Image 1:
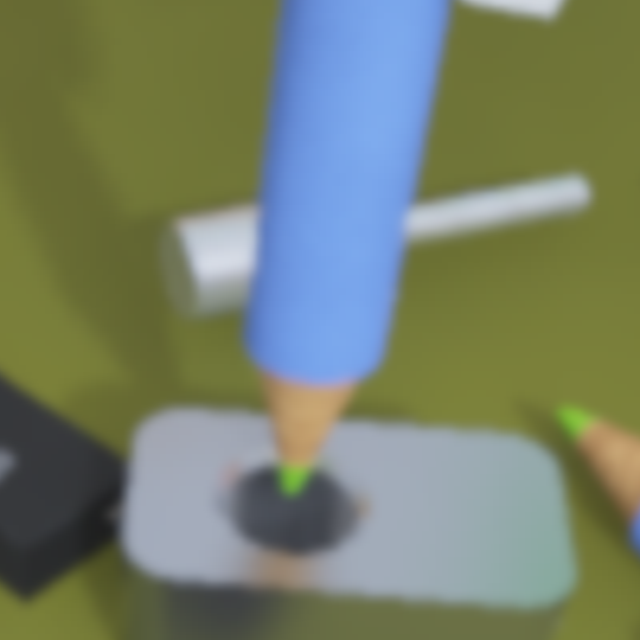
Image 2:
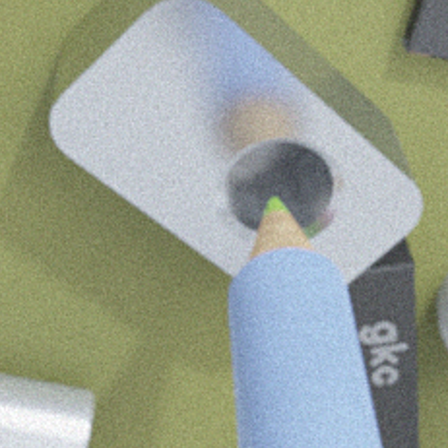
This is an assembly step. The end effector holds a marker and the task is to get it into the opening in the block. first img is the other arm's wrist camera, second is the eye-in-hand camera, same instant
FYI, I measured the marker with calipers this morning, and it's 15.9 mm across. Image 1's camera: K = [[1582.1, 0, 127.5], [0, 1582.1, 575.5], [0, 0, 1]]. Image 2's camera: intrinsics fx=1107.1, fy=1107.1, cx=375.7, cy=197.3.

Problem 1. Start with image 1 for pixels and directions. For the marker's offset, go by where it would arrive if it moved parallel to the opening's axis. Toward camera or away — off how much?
1.6 mm away from the camera.
